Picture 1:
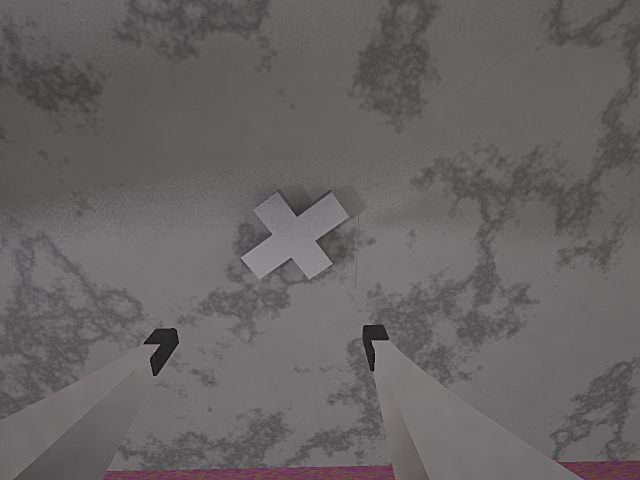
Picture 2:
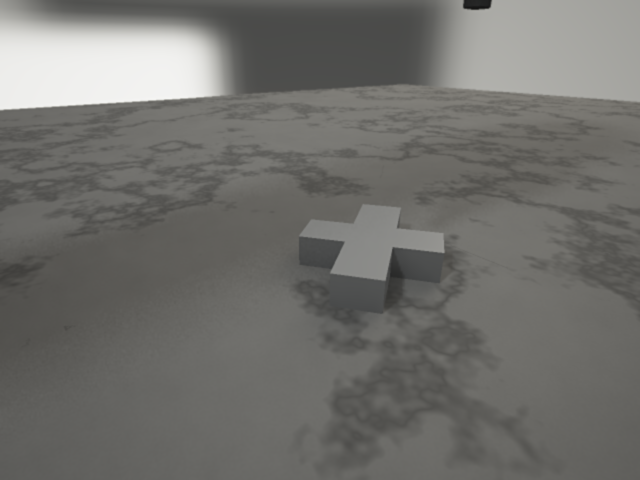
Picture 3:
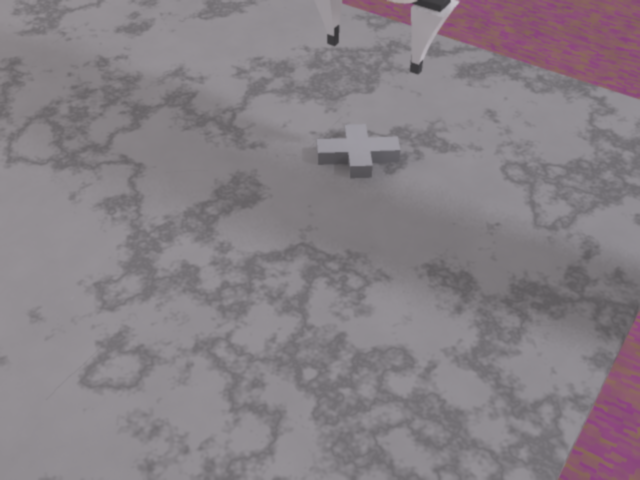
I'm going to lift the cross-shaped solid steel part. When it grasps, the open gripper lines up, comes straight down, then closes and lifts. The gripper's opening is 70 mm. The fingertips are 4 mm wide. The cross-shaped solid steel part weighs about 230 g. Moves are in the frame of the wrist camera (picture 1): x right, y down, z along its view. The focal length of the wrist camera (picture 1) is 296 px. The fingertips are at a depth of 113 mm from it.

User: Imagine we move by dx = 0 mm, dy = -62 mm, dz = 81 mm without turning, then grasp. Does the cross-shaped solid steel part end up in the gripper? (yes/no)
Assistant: no
